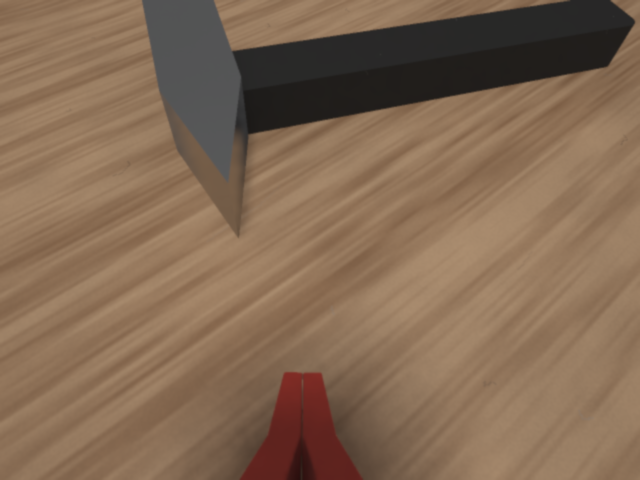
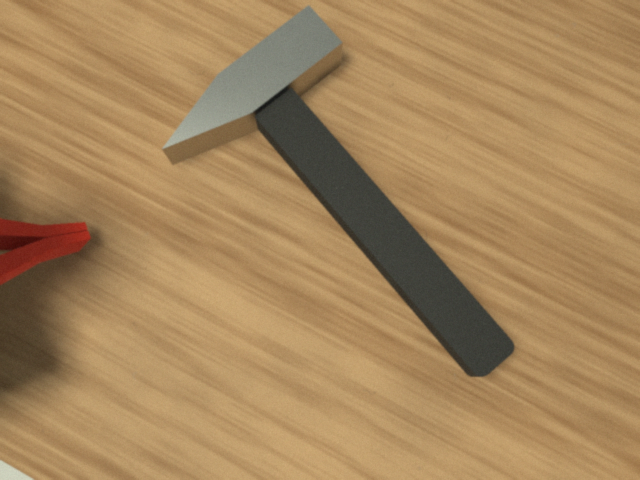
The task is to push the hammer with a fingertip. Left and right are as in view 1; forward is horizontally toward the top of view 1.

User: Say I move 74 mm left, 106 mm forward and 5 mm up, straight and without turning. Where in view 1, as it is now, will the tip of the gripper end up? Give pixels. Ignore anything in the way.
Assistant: (94, 81)

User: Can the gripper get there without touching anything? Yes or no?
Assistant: Yes
